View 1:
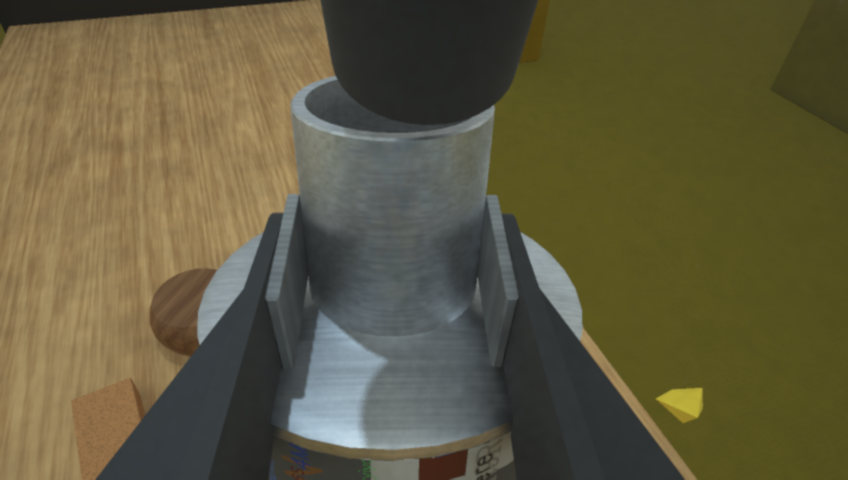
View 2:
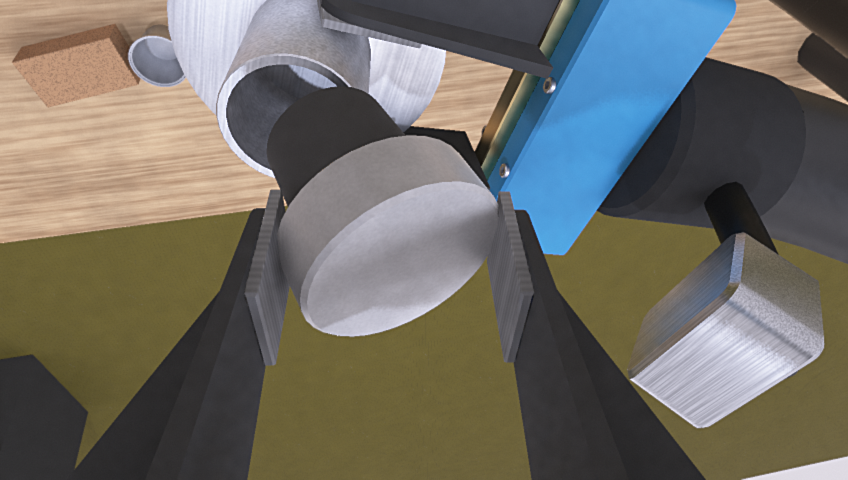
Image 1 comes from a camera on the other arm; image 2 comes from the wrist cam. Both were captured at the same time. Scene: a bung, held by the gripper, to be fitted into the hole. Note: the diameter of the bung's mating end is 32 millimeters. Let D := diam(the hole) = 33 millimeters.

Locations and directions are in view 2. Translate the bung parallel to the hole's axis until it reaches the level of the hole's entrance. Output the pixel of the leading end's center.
[331, 117]

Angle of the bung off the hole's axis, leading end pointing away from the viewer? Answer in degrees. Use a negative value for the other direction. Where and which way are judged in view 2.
-1

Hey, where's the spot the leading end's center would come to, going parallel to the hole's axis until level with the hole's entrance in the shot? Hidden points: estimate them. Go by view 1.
[422, 117]

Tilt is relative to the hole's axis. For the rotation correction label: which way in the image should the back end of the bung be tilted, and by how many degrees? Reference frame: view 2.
Left, 27°

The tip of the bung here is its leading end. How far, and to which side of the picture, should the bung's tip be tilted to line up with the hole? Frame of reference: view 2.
27° to the right

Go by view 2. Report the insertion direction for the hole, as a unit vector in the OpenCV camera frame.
[-0.04, -0.69, 0.72]

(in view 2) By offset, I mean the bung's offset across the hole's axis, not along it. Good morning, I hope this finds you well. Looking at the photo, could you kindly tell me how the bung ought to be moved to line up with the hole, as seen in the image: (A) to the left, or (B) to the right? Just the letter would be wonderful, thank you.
A

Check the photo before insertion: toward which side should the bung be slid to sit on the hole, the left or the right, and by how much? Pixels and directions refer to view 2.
The left, 9.4 mm

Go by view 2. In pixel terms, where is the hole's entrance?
[292, 124]

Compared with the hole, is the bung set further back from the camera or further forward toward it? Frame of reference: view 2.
Further forward

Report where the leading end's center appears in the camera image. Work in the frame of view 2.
[328, 141]

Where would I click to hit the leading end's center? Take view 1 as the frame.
[424, 54]

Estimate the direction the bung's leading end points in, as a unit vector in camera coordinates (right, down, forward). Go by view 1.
[-0.05, 0.49, 0.87]

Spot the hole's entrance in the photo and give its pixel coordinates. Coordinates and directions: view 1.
[393, 99]
